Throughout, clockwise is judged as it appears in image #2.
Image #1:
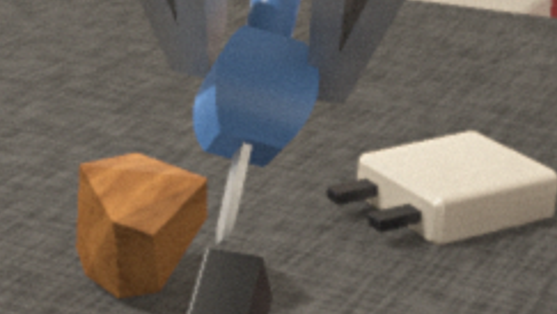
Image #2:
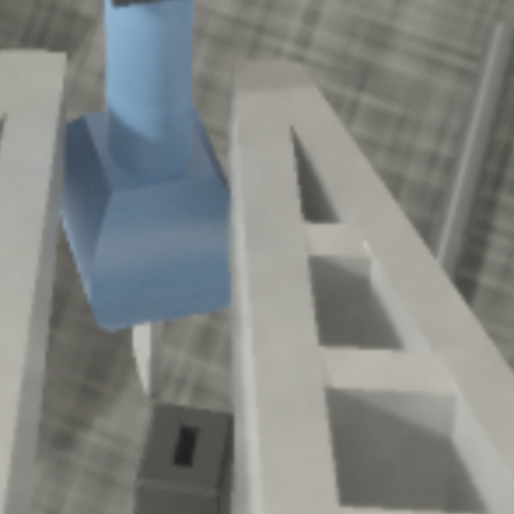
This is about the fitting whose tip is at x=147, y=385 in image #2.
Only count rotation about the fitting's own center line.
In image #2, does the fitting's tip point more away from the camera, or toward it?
Away
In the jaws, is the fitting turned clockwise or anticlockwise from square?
Anticlockwise
